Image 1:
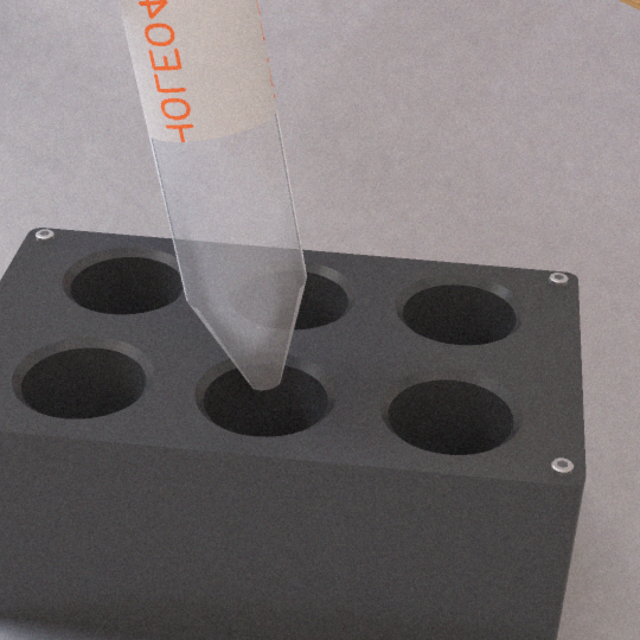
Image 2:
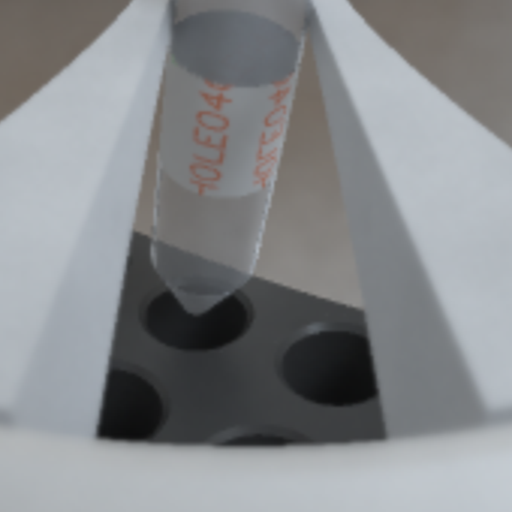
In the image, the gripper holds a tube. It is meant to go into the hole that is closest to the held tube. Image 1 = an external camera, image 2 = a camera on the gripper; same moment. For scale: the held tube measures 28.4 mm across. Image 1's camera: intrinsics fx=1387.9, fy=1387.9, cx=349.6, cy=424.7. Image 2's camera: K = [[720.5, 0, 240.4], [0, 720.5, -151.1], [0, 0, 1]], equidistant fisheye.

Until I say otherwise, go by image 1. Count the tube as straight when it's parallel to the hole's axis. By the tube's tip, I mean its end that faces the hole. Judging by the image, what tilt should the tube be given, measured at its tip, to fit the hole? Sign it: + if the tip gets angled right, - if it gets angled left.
-10°
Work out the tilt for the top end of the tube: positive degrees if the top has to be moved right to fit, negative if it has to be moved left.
+10°
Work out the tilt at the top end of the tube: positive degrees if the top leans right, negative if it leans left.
-10°
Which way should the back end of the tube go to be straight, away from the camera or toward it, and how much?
Toward the camera, 10 degrees.
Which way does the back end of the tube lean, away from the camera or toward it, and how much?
Away from the camera, 10 degrees.
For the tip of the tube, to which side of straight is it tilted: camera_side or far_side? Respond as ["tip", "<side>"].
["tip", "camera_side"]
